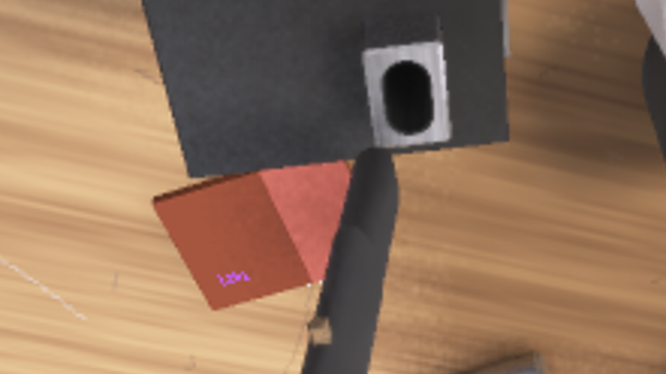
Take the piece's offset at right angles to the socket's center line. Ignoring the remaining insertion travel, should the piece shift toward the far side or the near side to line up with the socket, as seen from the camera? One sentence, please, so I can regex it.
It should shift toward the near side.
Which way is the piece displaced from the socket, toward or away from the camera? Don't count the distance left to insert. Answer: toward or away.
away
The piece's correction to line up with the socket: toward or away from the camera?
Toward
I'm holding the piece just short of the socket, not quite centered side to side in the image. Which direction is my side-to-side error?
Leftward.
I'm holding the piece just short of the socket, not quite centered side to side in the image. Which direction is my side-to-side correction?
Rightward.
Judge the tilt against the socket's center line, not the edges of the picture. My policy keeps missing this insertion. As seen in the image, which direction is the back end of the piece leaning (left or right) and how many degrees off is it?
Left, 8 degrees
